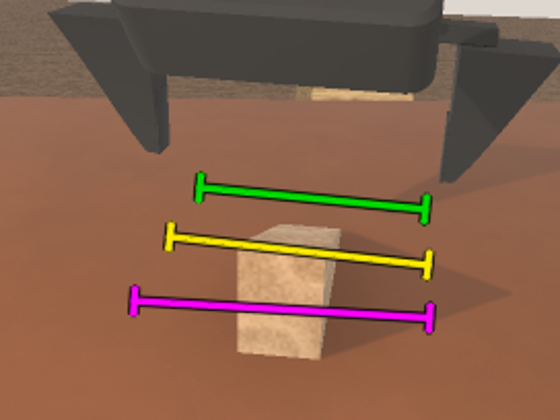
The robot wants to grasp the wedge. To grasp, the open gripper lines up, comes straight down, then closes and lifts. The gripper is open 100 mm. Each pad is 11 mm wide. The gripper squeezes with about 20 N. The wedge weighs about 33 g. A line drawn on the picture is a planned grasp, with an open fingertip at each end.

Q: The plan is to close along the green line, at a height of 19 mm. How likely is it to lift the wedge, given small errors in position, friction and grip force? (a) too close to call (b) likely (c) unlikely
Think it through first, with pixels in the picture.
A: Open fingertips: (199, 187) and (425, 209)
Way in: clear.
Between the pads: nothing. They close 12 mm short of it.
Answer: c
